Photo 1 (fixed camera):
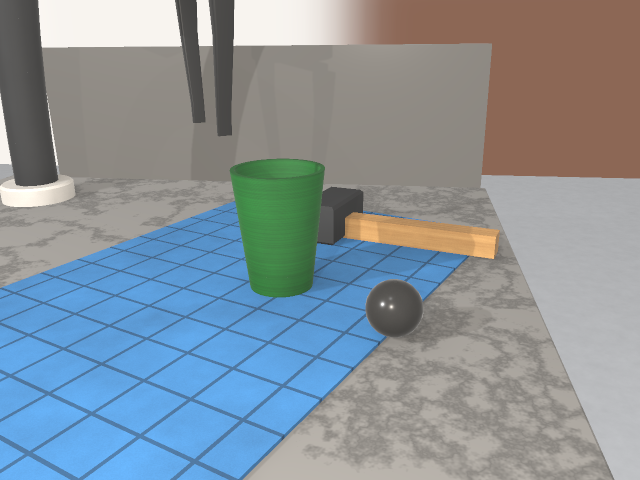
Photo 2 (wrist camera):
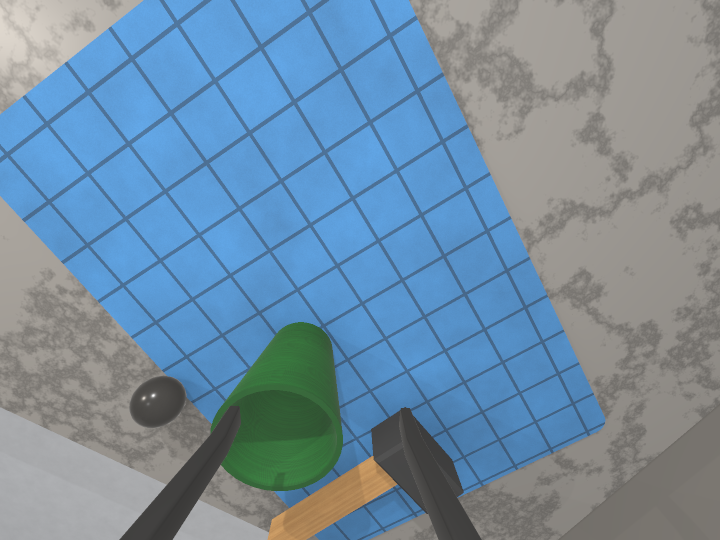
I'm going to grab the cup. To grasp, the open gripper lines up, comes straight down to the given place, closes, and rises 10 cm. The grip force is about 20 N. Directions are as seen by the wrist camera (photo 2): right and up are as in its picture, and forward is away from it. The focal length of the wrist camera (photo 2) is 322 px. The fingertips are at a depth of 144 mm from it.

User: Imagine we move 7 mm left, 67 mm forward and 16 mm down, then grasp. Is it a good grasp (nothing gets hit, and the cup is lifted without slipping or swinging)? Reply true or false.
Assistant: true

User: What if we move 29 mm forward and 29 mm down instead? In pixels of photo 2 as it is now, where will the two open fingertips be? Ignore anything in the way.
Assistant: (260, 444) and (392, 445)

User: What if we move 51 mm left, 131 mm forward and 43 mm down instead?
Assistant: (237, 396) and (321, 397)
